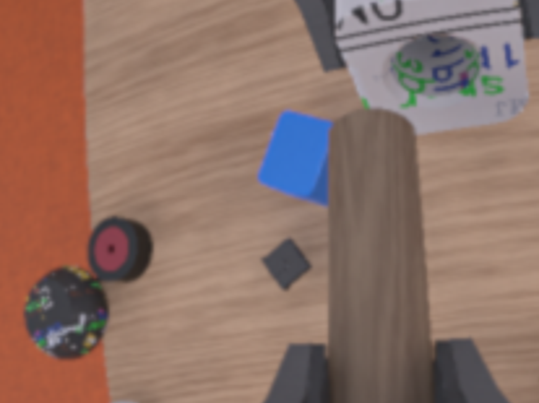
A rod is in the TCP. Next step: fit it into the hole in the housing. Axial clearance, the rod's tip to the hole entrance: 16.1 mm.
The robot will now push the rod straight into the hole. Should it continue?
No. Move the rod 15.0 mm right. Then push it straight in.
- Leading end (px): x=371, y=131
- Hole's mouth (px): x=436, y=73
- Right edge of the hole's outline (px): x=482, y=71
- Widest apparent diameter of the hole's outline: 92 px
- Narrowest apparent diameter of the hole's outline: 61 px
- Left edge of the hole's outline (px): x=390, y=75
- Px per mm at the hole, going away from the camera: 3.0
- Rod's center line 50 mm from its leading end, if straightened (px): x=380, y=353
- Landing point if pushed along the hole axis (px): x=369, y=77
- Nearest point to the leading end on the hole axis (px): x=443, y=126
